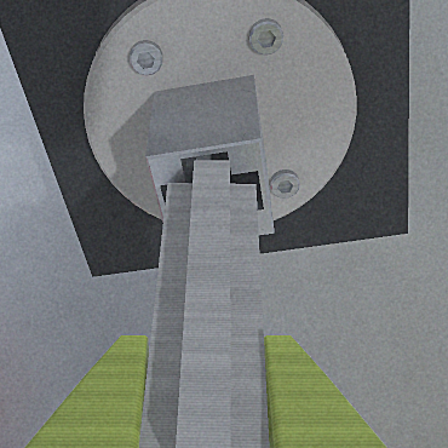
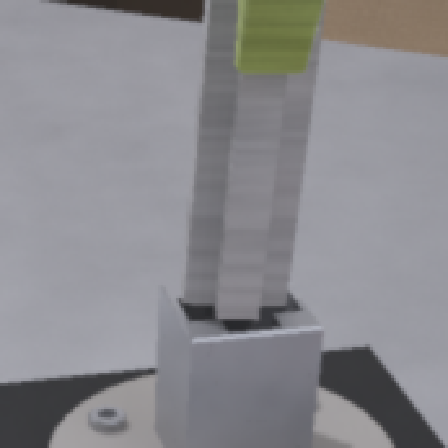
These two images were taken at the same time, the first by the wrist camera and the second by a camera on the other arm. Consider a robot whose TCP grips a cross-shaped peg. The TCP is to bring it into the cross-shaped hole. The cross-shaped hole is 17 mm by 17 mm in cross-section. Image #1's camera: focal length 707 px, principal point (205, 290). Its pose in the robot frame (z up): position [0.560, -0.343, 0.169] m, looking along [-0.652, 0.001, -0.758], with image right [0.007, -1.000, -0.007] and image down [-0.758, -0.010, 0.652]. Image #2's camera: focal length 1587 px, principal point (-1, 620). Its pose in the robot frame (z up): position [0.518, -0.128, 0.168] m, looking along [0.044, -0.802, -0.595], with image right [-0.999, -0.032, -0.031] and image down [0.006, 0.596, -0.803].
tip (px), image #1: (211, 197)
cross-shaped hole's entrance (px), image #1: (212, 197)
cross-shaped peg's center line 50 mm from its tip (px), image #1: (204, 443)
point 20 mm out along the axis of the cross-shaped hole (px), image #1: (212, 270)
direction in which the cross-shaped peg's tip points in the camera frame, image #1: [0.02, -0.68, 0.73]
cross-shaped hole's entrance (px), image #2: (239, 304)
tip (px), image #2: (232, 295)
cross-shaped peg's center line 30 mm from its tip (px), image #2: (255, 91)
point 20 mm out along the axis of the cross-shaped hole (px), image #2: (247, 172)
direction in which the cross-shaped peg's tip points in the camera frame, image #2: [-0.01, 0.79, 0.61]
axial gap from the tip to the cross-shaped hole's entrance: 0.15 cm
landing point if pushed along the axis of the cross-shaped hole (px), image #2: (232, 305)
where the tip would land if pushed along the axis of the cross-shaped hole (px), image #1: (211, 192)
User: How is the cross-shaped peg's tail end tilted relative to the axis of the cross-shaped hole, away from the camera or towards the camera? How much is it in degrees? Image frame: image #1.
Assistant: away, 2°
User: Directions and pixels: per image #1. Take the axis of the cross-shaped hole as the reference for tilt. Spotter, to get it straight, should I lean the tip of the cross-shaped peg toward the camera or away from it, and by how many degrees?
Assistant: Away from the camera, 2°
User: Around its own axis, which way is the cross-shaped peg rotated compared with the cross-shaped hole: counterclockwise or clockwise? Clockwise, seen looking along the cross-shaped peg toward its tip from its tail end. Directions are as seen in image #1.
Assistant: clockwise
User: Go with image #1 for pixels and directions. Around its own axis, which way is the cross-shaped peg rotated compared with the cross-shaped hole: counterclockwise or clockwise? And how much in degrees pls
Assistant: clockwise, 10°
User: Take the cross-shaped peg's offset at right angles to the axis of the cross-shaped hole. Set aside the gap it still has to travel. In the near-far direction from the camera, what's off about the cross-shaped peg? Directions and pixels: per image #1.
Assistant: It's too near the camera.
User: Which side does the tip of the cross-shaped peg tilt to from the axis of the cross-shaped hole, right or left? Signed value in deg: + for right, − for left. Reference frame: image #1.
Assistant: 1
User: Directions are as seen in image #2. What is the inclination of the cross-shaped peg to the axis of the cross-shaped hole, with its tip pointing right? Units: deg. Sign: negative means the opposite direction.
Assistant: -2
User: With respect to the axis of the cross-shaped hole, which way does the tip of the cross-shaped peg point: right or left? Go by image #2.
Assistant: left
